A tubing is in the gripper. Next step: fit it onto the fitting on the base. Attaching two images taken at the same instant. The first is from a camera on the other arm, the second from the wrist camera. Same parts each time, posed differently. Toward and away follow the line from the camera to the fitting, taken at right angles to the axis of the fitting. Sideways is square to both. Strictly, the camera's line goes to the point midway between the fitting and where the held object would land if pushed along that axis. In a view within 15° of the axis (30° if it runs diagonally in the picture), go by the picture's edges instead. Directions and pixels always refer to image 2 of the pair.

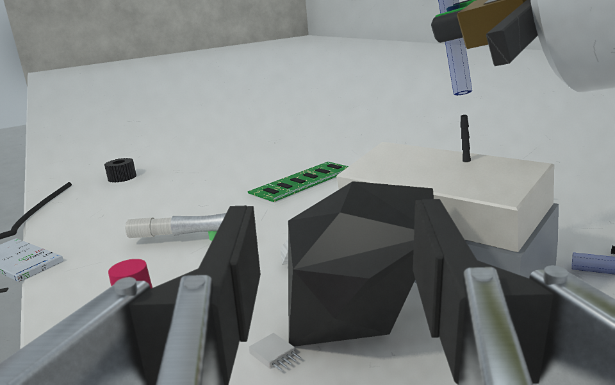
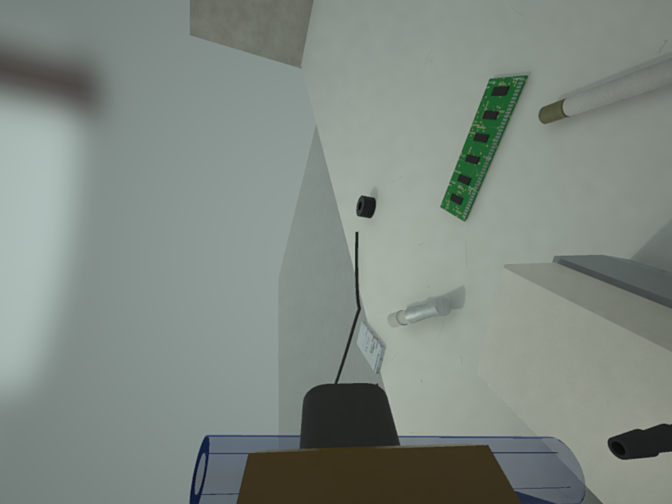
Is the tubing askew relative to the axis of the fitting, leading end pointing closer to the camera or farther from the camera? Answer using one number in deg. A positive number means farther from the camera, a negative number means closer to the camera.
-0.7
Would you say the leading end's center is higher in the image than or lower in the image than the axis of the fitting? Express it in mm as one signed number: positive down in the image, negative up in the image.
1.0
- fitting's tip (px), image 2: (618, 448)
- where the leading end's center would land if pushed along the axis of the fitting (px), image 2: (620, 456)

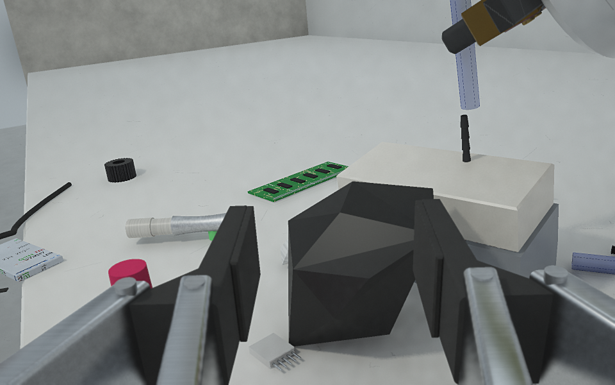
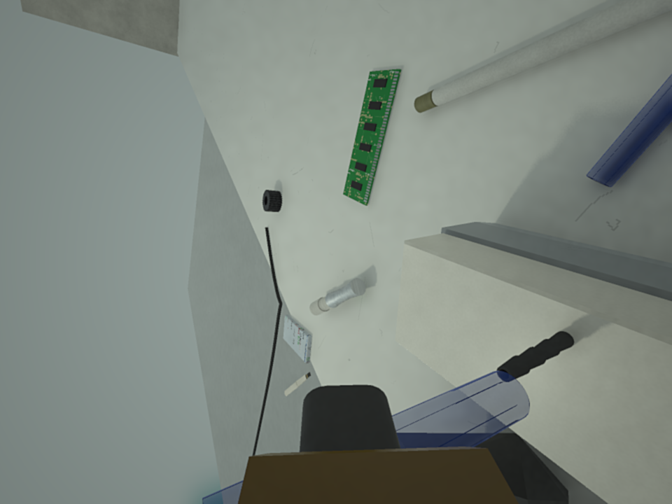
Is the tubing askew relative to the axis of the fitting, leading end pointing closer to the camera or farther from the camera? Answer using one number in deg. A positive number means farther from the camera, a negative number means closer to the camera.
-0.1
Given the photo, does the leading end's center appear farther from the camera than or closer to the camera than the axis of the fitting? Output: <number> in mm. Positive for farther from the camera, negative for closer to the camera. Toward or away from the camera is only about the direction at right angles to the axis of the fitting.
-1.8
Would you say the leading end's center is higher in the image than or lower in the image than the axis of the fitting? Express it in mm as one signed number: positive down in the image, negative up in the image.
3.1
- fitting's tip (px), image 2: (504, 374)
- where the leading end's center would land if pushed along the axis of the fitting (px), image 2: (521, 385)

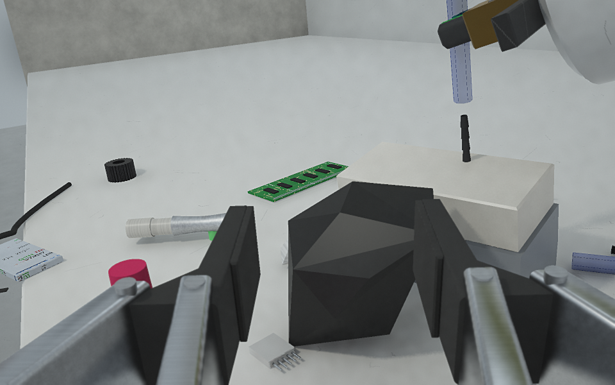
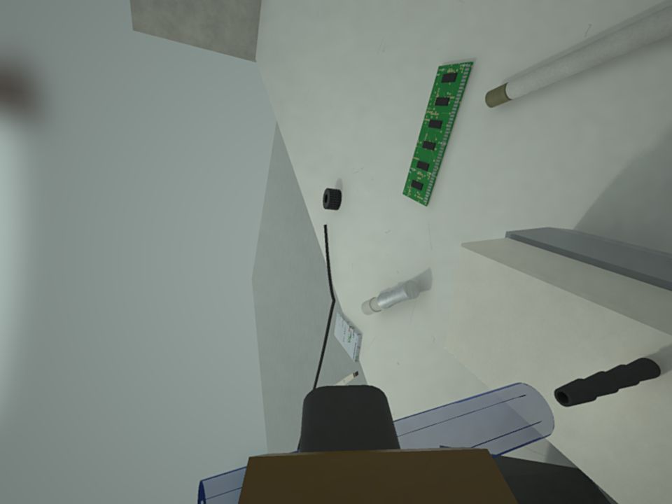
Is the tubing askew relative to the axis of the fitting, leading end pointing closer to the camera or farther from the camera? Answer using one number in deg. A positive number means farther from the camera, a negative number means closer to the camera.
0.0
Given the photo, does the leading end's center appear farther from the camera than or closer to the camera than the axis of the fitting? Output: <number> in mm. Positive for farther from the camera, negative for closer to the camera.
0.0
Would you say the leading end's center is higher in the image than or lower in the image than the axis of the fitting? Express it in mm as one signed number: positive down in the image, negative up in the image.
0.0
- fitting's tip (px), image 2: (562, 397)
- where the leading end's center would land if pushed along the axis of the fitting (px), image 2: (562, 397)
